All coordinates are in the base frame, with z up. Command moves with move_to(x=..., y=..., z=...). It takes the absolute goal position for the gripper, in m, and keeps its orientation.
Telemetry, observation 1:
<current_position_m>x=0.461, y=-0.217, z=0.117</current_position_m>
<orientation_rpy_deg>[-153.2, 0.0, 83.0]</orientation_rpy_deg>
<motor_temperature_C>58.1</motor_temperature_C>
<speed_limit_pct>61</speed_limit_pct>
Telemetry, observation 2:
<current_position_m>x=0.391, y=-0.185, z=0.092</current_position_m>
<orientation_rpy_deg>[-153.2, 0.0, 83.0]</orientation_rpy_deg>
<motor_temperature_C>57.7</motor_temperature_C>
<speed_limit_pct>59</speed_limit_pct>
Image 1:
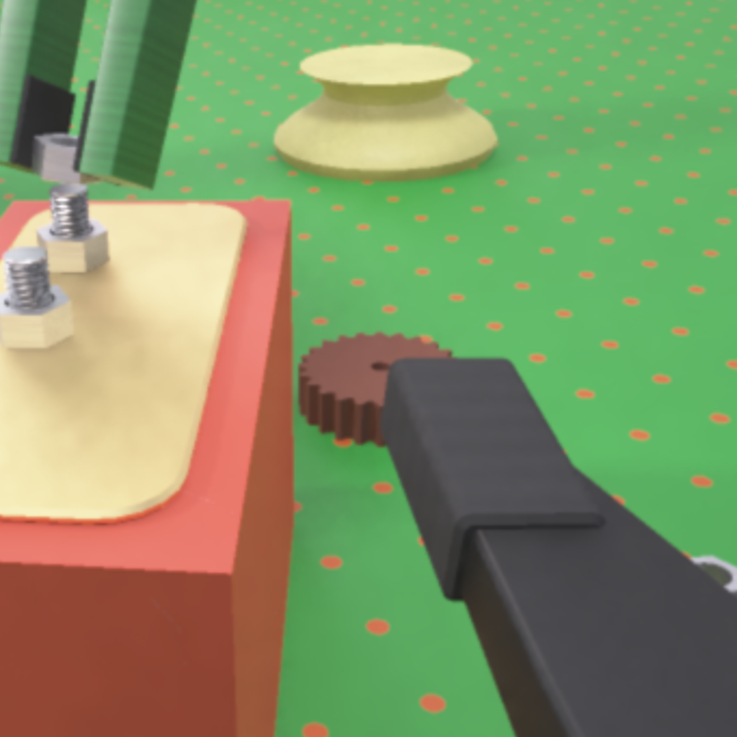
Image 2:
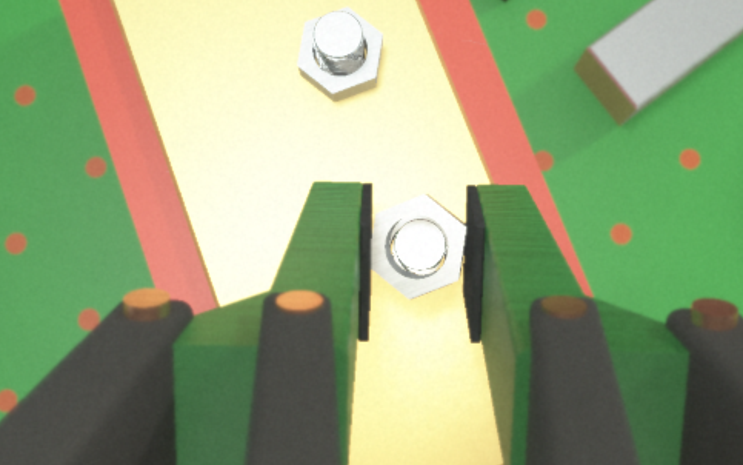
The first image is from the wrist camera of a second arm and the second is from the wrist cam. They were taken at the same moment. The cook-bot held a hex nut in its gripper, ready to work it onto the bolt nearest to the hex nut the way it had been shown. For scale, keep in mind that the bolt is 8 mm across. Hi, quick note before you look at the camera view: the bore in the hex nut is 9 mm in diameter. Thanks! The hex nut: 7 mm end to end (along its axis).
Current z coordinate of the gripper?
0.092 m
